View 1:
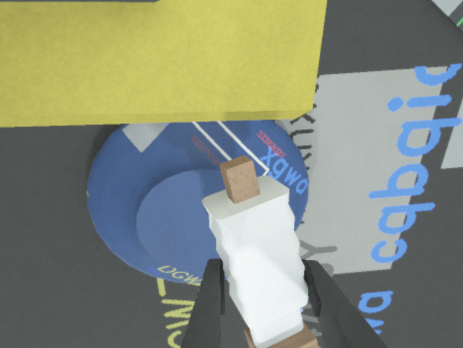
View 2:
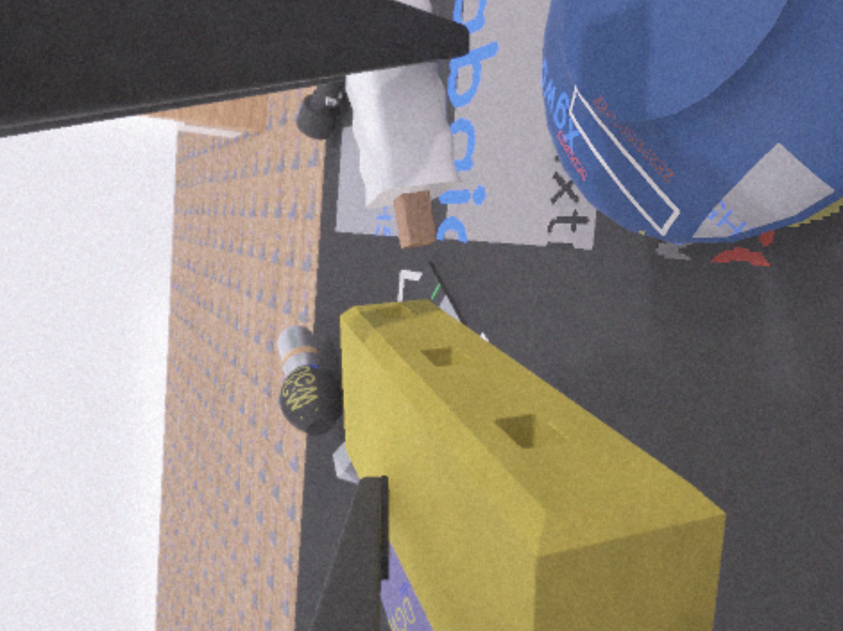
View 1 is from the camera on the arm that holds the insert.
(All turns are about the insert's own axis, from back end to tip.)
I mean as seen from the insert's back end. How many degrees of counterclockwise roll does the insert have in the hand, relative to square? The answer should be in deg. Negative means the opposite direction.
-19
